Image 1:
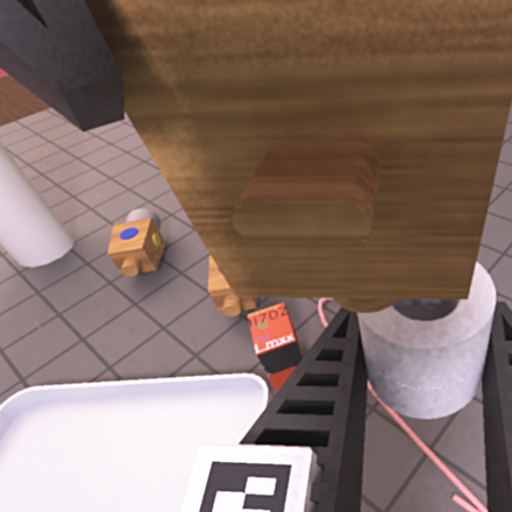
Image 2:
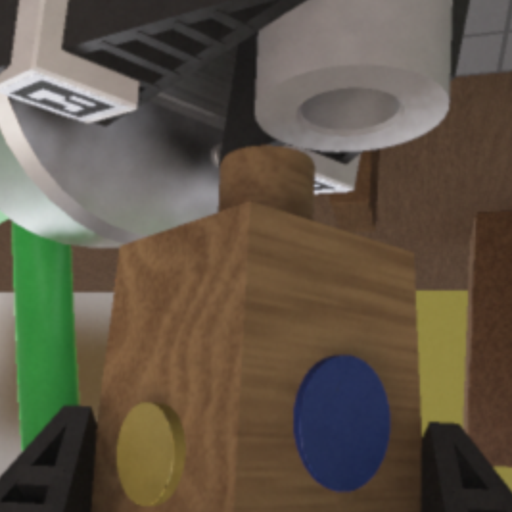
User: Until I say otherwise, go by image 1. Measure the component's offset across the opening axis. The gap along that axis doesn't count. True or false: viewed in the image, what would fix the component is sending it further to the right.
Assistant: True

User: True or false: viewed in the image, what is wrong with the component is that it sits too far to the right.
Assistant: False

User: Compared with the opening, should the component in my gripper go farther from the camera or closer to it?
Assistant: It should go farther from the camera.

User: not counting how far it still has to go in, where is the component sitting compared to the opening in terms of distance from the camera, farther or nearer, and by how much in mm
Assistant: nearer, 5.0 mm

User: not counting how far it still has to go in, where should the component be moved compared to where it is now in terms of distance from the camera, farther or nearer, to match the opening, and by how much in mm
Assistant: farther, 5.0 mm
